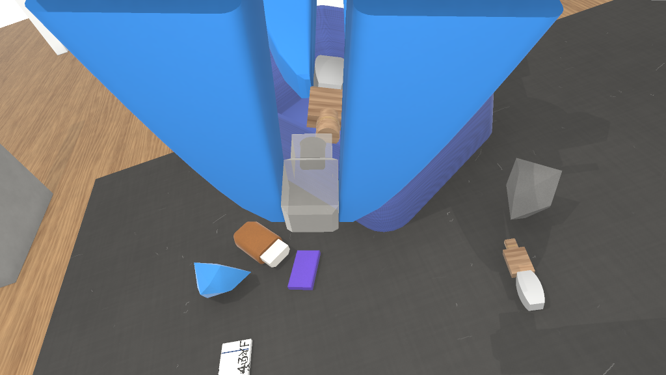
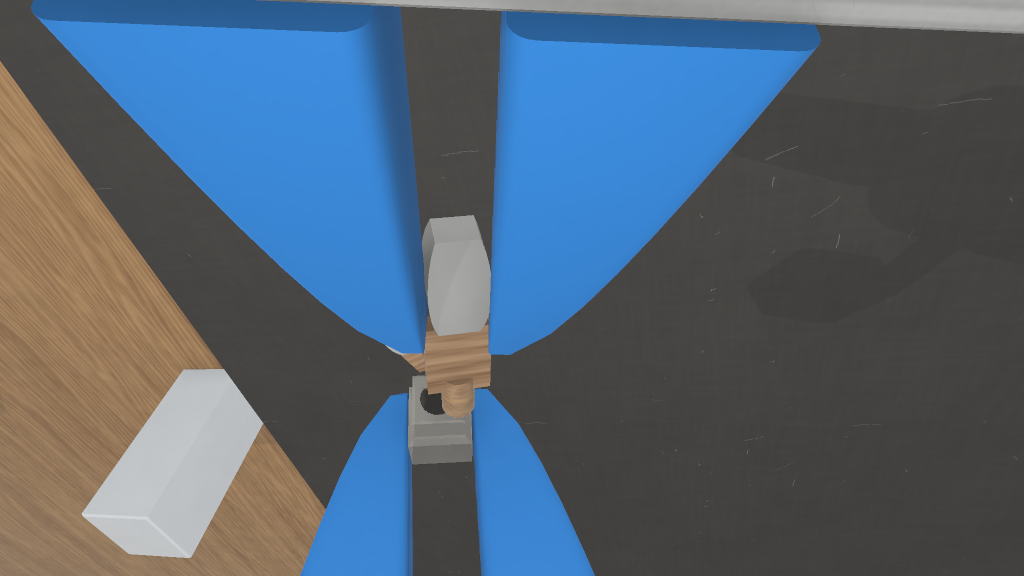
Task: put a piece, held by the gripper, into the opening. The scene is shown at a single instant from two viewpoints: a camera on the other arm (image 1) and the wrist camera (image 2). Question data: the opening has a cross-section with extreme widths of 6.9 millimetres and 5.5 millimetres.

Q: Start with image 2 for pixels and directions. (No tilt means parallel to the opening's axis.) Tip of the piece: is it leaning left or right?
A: Left.

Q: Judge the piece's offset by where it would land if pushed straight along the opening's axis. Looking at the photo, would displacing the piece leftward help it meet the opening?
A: Yes

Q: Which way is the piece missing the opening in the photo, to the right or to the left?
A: It's missing it to the right.

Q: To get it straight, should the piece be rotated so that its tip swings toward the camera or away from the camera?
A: Away from the camera

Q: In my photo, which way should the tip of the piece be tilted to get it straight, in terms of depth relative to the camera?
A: Away from the camera

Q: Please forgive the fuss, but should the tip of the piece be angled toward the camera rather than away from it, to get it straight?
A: No

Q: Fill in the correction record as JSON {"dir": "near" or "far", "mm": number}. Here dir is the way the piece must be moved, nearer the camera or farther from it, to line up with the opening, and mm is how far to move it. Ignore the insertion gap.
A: {"dir": "far", "mm": 2}

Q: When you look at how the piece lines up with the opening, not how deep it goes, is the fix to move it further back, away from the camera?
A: Yes

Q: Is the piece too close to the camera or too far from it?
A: Too close

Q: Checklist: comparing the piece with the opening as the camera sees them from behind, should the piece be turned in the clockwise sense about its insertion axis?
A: Yes

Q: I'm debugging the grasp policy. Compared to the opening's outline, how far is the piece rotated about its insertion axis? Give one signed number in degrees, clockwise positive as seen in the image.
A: -7°

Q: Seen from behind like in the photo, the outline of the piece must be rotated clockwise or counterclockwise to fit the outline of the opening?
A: clockwise
